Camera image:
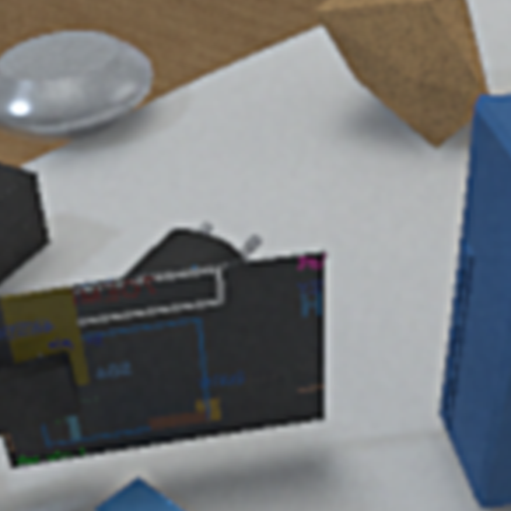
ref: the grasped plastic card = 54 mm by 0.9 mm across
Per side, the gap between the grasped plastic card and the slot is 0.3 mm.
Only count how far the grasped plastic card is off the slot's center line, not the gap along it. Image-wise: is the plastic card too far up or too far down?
Too far up
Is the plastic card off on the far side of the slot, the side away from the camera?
Yes
